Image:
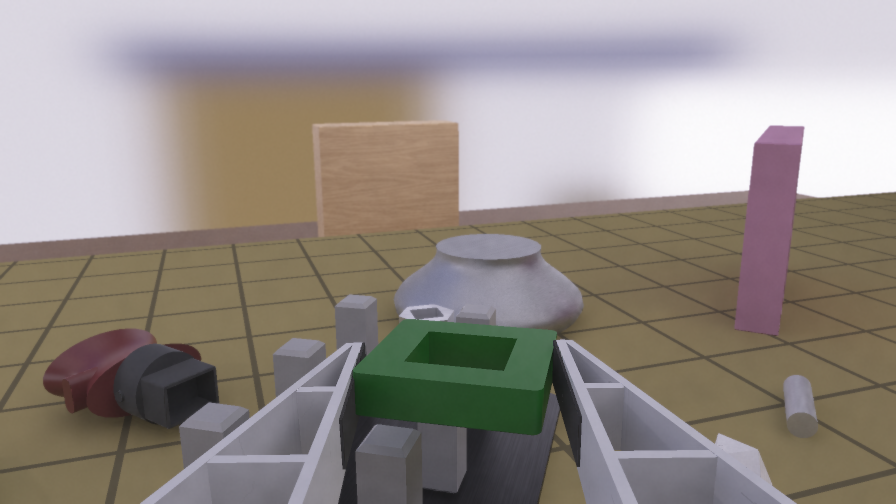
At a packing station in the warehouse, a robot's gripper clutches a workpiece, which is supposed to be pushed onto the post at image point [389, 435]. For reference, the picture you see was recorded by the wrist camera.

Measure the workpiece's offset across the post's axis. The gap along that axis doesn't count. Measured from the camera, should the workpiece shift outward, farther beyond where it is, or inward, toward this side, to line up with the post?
Outward
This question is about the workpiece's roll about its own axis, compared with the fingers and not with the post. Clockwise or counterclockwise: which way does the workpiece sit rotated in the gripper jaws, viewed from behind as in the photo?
Clockwise
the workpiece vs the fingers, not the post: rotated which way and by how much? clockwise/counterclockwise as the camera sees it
clockwise, 12.4°
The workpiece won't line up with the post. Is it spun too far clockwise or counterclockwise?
It's spun 2.0° too far counterclockwise.
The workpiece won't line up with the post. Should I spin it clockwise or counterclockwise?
Spin it 2.0° clockwise.
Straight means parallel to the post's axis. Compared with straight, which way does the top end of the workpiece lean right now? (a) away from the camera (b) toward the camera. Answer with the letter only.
a
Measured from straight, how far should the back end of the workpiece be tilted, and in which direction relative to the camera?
3.1°, toward the camera
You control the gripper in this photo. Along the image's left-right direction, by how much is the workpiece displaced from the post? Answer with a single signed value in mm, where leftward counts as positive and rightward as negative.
-17.1 mm
